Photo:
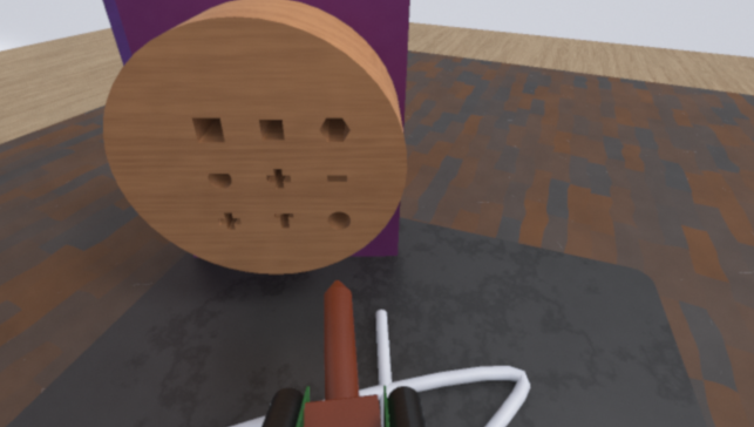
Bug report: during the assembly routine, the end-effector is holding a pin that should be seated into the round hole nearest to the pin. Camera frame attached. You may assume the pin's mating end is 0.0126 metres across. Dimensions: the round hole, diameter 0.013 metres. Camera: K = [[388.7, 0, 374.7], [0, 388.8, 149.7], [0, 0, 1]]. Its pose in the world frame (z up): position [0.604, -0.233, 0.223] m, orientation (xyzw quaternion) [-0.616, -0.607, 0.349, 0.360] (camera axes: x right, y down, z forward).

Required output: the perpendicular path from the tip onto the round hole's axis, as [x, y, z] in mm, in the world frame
[0.0, -1.4, 2.6]

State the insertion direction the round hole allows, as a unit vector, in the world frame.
[-1.00, 0.00, 0.00]

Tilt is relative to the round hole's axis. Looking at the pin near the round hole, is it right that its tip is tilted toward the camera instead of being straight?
Yes

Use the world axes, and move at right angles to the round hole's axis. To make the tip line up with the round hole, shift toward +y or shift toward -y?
-y

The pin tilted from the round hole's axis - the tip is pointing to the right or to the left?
left

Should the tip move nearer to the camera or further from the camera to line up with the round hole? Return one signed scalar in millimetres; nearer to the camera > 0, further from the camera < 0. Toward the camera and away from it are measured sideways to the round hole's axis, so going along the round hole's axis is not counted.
2.5

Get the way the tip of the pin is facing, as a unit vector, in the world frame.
[-0.99, -0.10, 0.05]
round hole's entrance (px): (339, 220)
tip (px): (337, 282)
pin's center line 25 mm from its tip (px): (339, 330)
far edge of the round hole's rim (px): (338, 229)
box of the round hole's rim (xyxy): [327, 211, 350, 229]
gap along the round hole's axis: 41.4 mm
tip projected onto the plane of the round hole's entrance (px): (341, 224)
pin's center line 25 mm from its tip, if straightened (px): (333, 329)
